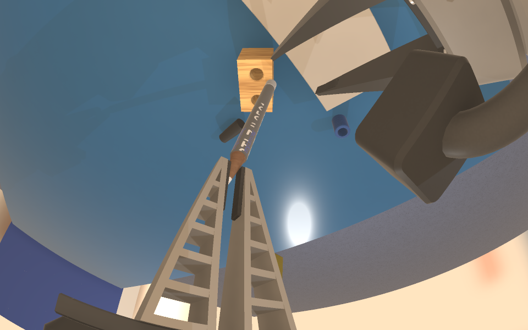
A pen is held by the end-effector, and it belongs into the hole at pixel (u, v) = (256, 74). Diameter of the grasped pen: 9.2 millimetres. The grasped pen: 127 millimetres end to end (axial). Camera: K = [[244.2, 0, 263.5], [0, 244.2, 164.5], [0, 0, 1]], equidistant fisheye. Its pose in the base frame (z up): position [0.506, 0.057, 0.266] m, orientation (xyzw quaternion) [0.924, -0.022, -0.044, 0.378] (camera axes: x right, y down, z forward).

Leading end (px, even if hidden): (271, 83)
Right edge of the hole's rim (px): (263, 75)
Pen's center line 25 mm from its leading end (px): (266, 95)
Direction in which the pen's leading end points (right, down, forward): [0.19, -0.63, 0.75]
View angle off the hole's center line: 24°
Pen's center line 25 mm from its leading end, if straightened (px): (270, 97)
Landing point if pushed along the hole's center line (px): (271, 83)
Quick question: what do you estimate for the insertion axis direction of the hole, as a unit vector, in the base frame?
[0.00, 0.00, -1.00]
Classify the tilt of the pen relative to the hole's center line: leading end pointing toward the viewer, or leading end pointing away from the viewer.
Away
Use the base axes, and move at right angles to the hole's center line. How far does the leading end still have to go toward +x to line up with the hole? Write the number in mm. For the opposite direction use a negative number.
-12
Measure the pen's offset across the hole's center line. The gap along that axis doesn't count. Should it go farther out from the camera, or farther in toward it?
Farther in toward the camera, 6 mm.
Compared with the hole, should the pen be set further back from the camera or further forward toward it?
Further forward
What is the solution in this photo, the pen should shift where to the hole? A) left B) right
A
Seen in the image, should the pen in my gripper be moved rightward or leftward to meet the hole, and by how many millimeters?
Leftward, 14 mm
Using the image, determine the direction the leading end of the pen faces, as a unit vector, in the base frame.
[0.12, -0.09, -0.99]
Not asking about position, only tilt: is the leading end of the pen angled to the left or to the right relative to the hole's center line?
Right
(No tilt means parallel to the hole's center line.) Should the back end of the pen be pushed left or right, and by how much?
Right, 8°
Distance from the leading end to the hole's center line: 15 mm
